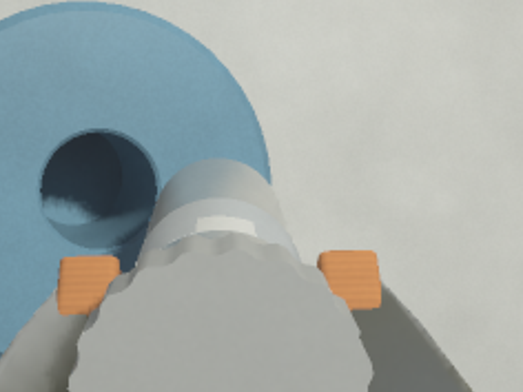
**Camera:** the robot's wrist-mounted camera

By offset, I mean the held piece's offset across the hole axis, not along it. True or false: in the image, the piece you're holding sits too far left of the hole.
False
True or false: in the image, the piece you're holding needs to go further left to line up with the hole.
True
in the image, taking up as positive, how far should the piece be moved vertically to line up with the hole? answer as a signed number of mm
+3.5 mm
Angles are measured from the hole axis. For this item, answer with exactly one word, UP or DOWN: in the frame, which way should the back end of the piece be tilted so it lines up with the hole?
UP
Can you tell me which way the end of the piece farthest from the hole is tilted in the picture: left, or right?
Left
